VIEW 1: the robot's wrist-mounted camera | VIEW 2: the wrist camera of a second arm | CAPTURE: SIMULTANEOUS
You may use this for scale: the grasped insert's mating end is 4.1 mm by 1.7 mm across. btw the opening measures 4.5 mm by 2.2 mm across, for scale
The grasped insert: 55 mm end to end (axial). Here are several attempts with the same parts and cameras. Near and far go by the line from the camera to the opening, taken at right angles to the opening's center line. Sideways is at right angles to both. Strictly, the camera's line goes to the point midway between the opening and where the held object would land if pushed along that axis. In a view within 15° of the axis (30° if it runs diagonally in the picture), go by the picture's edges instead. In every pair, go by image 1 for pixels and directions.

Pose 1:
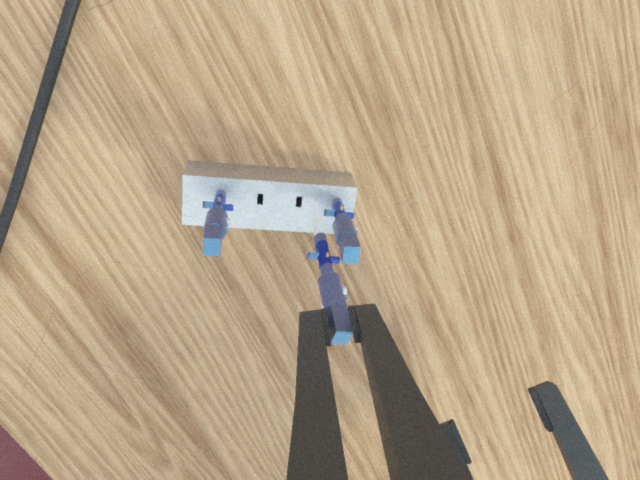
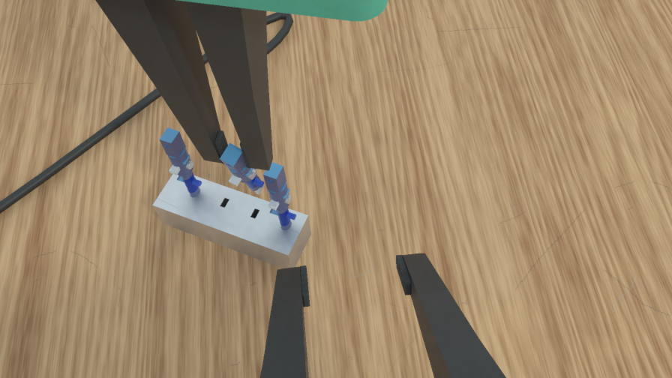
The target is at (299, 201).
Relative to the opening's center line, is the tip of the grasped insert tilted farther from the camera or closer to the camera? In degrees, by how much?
Closer, 19 degrees
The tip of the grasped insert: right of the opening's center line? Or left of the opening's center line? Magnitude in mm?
Right, 5.3 mm
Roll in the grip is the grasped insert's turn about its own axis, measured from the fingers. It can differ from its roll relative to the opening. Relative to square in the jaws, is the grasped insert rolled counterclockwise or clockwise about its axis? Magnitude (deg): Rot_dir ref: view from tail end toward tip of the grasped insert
Clockwise, 19 degrees
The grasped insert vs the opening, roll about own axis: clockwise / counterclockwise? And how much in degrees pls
Clockwise, 8 degrees

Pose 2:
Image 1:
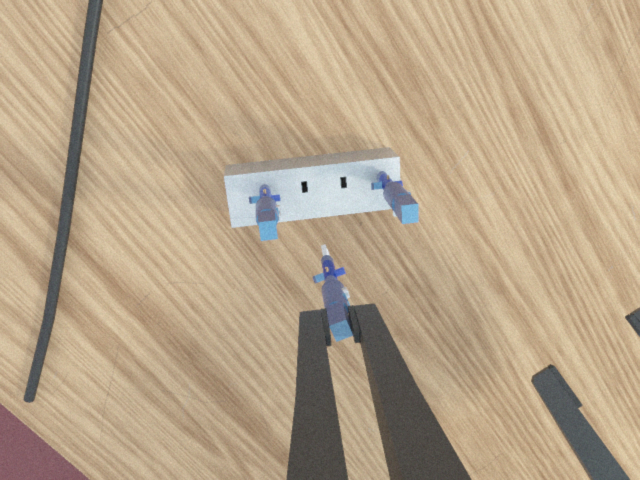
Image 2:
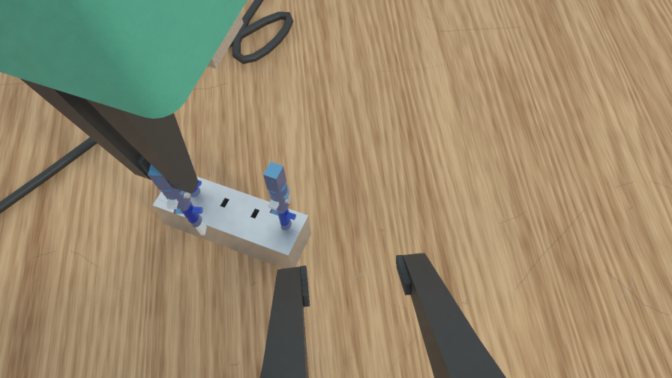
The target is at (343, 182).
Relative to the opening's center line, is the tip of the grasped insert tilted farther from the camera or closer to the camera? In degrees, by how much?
Closer, 4 degrees
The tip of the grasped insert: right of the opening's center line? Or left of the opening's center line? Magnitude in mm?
Left, 16.9 mm
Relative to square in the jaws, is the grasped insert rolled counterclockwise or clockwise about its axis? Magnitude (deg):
Counterclockwise, 17 degrees
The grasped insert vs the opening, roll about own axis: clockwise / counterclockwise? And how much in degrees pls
Counterclockwise, 17 degrees

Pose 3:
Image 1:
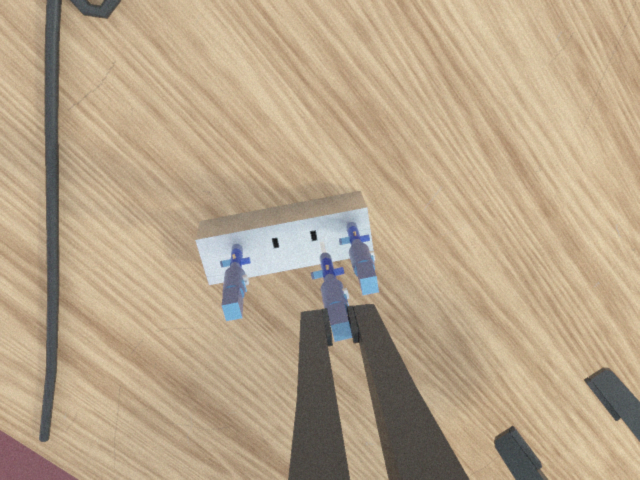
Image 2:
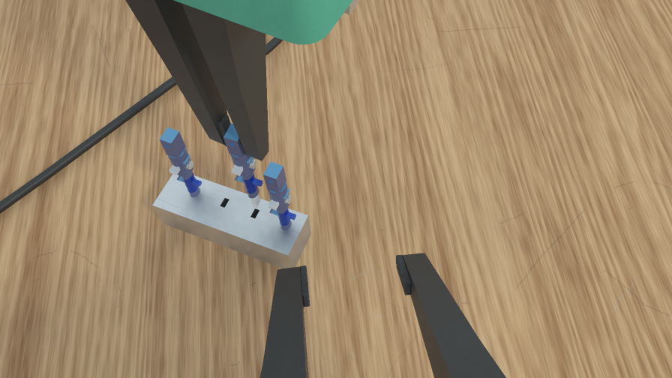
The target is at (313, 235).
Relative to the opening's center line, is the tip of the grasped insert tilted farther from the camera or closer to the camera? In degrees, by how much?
Closer, 2 degrees
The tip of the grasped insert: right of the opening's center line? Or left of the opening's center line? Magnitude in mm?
Right, 2.8 mm
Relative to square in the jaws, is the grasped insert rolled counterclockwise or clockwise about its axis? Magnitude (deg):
Counterclockwise, 8 degrees
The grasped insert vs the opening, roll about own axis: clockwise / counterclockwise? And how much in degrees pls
Counterclockwise, 2 degrees

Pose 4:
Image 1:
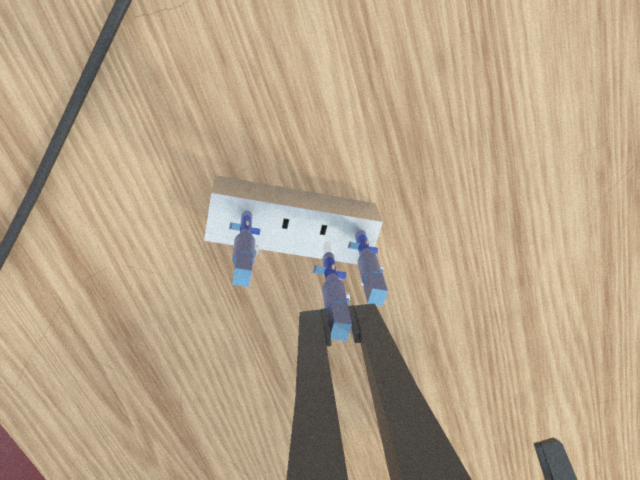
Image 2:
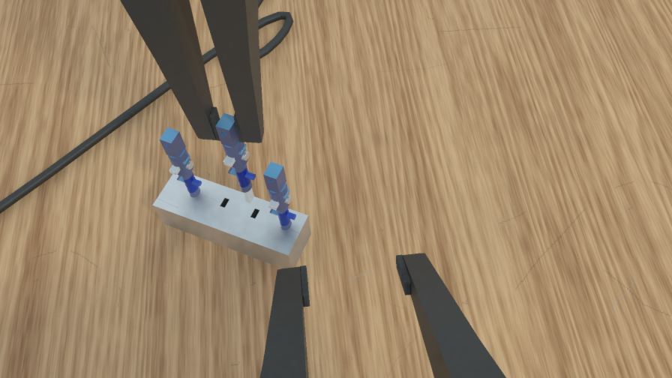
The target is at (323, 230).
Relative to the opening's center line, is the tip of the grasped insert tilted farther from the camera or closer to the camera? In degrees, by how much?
0 degrees
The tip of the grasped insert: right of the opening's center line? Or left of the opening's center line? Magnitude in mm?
Left, 0.1 mm
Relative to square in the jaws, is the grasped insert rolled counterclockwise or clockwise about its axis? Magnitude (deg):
Clockwise, 17 degrees
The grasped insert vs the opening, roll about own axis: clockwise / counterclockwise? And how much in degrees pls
0 degrees

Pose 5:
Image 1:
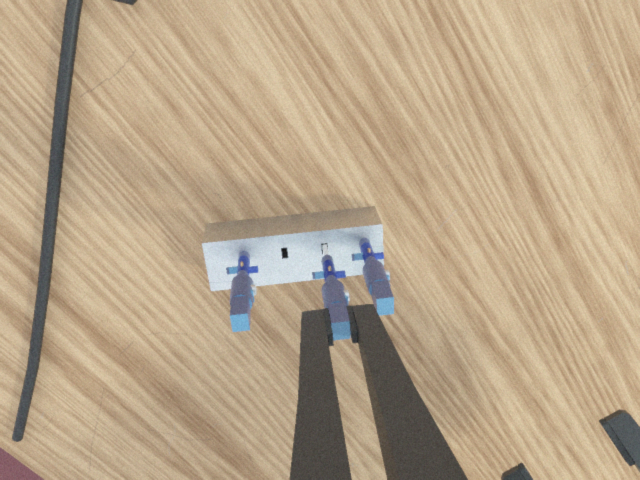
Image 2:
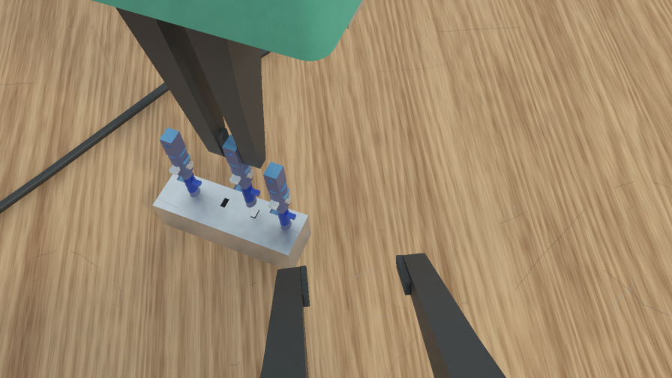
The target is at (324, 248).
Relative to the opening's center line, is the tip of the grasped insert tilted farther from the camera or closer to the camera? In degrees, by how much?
0 degrees
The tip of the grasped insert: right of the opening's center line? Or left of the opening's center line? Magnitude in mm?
0.0 mm
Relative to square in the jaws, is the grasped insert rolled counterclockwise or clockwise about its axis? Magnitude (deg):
0 degrees
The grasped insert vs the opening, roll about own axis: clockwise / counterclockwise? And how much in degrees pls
0 degrees

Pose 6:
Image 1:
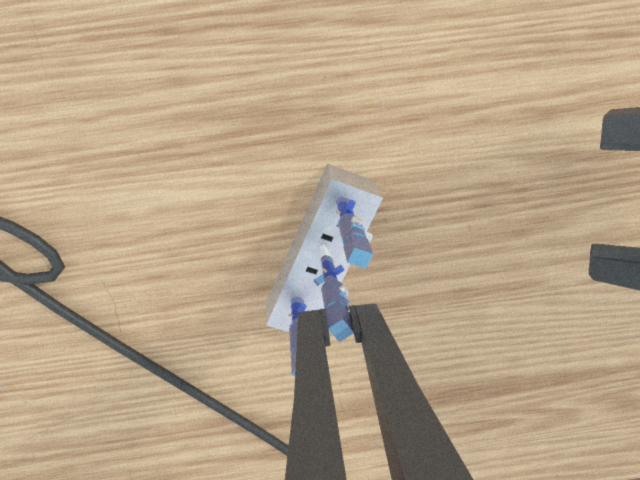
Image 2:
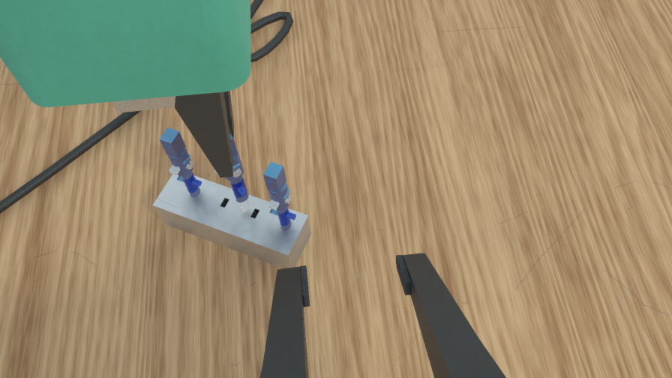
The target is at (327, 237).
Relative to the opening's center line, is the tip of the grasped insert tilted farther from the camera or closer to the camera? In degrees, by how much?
0 degrees
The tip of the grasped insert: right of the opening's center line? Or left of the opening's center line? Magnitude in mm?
Left, 1.8 mm
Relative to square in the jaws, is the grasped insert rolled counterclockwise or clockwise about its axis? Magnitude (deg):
Counterclockwise, 30 degrees
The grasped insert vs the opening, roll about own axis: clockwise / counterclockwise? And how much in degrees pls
Clockwise, 33 degrees
